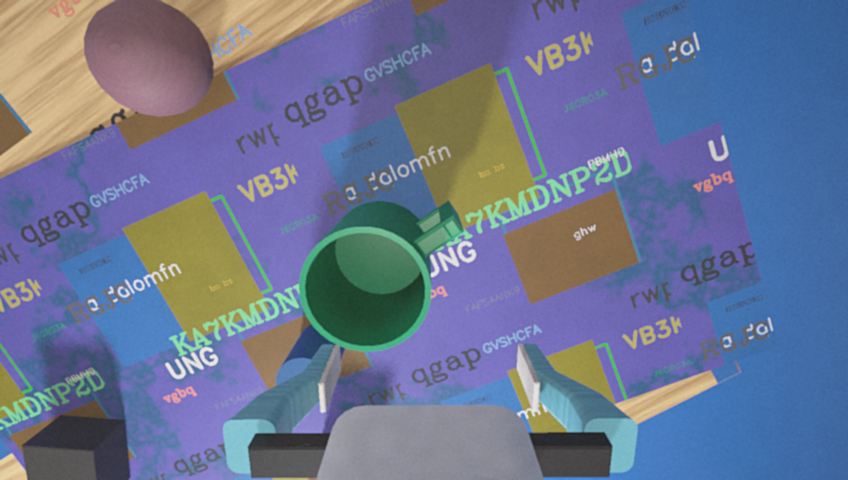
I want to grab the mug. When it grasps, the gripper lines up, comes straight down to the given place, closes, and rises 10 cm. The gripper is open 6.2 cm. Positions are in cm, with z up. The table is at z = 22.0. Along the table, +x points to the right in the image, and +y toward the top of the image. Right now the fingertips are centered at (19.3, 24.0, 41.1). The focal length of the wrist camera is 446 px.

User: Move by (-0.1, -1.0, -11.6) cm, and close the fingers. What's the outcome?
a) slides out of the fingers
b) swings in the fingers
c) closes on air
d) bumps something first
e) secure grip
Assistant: e

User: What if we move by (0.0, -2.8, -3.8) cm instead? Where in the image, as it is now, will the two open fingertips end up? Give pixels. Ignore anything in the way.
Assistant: (359, 371) and (497, 371)

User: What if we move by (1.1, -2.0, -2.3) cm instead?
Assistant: (379, 374) and (530, 373)
